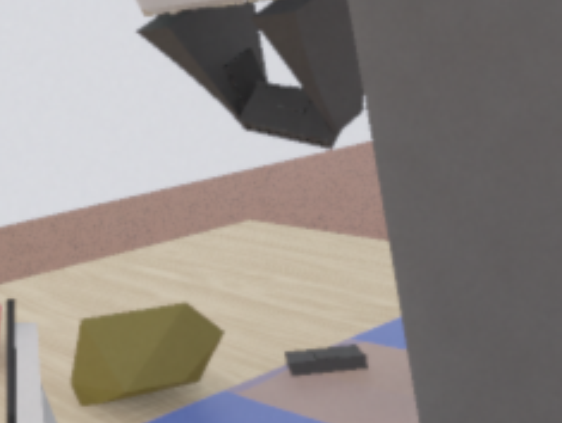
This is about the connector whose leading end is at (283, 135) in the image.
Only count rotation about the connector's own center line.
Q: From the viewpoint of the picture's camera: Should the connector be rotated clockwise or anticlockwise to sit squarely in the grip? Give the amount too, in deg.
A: 19 degrees anticlockwise
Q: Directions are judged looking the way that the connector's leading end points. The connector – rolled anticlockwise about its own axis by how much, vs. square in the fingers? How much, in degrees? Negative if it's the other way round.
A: 19
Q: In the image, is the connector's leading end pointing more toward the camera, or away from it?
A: toward
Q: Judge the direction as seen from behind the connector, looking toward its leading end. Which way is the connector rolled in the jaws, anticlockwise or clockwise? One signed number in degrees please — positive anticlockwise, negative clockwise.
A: 19
